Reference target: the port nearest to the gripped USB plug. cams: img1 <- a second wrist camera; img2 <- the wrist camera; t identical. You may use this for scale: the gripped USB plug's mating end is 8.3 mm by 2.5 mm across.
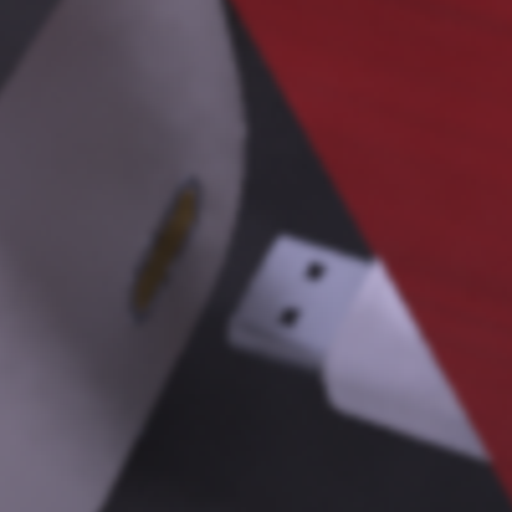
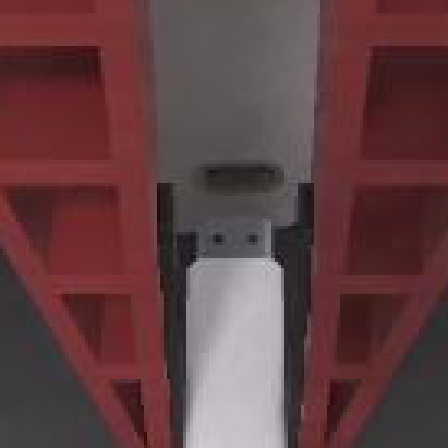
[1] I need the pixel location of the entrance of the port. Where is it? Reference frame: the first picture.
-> (165, 249)
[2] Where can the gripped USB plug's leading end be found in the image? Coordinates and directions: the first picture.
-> (255, 290)
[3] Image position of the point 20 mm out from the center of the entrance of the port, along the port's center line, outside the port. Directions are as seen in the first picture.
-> (471, 338)
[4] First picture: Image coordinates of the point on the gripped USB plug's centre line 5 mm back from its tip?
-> (330, 315)
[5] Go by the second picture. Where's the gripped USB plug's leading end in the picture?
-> (235, 224)
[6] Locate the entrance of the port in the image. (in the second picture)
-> (238, 177)
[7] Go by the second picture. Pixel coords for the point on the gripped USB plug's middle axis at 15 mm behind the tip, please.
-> (235, 333)
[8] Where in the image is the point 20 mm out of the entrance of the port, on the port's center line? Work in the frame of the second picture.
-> (246, 321)
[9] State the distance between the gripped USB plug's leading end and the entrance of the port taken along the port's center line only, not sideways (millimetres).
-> 6.1
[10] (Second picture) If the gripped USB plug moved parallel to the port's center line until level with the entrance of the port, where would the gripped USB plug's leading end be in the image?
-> (233, 182)
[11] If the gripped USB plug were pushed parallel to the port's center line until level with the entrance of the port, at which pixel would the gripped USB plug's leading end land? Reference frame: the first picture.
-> (163, 263)
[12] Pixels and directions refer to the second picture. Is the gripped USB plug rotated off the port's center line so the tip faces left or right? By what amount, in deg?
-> 2° right
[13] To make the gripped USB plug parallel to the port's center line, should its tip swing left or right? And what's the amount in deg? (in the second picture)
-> 2° left
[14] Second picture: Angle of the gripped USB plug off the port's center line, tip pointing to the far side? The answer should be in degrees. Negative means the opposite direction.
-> 0
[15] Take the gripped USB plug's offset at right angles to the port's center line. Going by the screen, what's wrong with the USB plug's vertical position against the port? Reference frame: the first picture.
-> It's low
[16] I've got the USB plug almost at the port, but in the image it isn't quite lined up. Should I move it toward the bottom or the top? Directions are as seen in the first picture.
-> top
